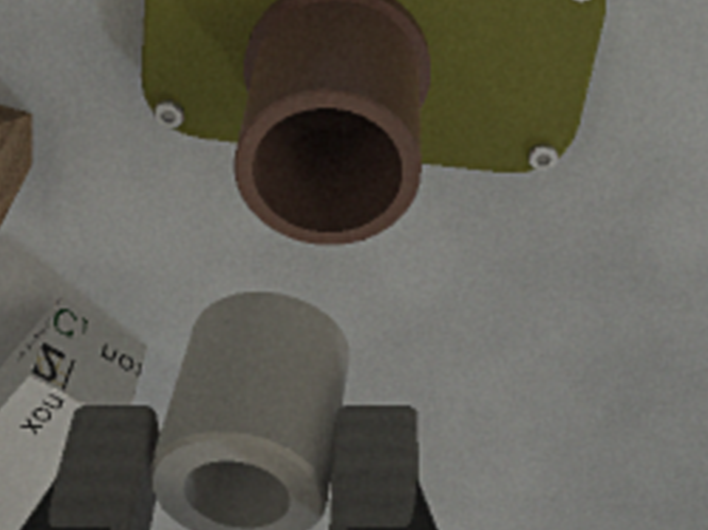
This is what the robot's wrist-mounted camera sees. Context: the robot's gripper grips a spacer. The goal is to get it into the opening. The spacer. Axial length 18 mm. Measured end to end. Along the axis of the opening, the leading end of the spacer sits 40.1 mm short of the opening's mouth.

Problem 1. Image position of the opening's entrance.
(327, 171)
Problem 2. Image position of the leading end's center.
(270, 348)
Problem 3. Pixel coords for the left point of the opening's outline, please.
(252, 163)
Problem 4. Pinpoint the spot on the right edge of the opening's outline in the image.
(402, 179)
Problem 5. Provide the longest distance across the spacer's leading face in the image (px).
160 px
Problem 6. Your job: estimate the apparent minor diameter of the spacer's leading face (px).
106 px
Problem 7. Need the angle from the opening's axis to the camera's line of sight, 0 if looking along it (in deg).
36°
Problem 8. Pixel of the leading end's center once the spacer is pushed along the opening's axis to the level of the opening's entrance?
(299, 145)
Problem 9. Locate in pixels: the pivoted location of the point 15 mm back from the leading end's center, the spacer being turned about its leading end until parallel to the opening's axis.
(255, 456)
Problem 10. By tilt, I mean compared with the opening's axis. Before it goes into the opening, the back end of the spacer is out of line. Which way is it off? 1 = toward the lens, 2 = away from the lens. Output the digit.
2
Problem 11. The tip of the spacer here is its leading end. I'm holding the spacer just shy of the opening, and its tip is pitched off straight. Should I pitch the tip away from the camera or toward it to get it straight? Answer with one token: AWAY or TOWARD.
AWAY
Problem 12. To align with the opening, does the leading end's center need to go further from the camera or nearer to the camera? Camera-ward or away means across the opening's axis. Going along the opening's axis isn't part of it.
Further
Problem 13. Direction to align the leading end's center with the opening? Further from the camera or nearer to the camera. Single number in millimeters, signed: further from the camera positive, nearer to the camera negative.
4.1
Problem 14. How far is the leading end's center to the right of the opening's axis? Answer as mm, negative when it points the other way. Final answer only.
-4.5
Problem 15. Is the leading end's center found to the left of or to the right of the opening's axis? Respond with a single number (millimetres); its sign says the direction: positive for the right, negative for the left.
-4.5
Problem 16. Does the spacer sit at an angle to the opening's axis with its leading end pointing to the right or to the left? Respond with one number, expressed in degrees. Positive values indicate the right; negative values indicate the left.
4
